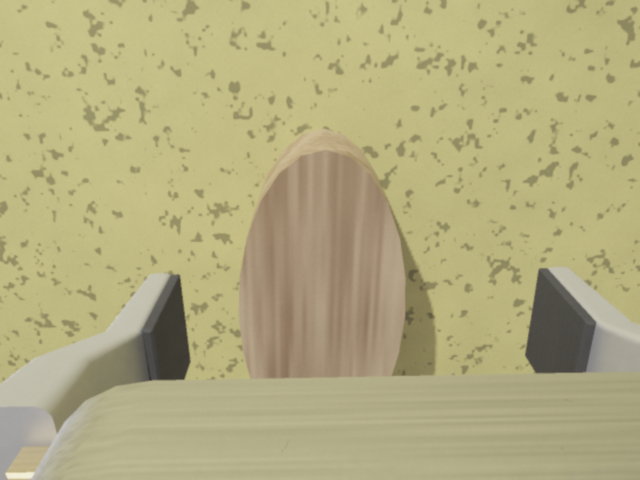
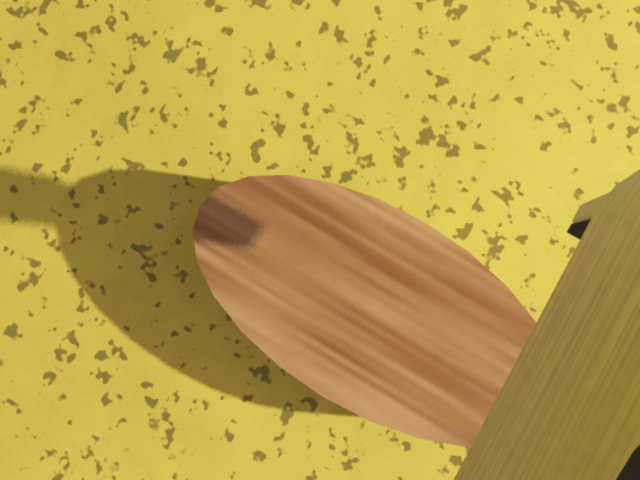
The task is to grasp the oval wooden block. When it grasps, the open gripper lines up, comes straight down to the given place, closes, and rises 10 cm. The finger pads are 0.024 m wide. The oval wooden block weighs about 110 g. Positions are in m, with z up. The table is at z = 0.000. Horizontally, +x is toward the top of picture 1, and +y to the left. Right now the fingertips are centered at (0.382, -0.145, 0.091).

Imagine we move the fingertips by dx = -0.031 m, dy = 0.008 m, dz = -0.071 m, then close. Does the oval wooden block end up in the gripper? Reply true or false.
true
